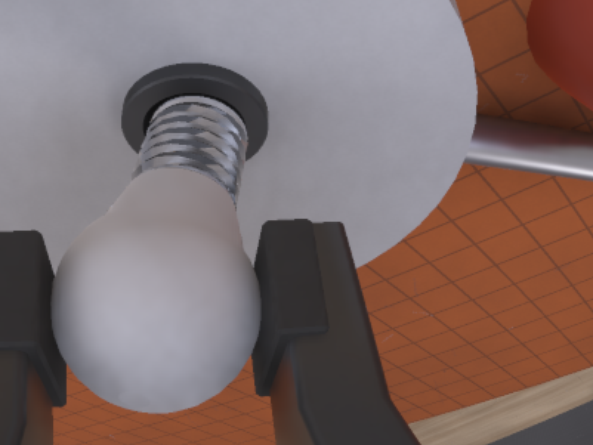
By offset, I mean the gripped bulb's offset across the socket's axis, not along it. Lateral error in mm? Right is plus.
0.8 mm
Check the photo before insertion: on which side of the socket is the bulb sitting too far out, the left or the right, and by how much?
The right, 0.8 mm
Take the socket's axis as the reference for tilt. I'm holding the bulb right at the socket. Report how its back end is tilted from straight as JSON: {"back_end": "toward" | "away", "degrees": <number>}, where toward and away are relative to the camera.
{"back_end": "toward", "degrees": 5}
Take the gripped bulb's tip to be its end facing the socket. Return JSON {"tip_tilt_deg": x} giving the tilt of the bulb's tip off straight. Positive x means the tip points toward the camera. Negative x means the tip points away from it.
{"tip_tilt_deg": -5}
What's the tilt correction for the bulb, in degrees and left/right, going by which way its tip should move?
8° left
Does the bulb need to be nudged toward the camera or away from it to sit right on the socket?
Away from it
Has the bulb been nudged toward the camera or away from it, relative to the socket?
Toward it
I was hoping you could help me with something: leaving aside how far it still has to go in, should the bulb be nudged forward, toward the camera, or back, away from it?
back
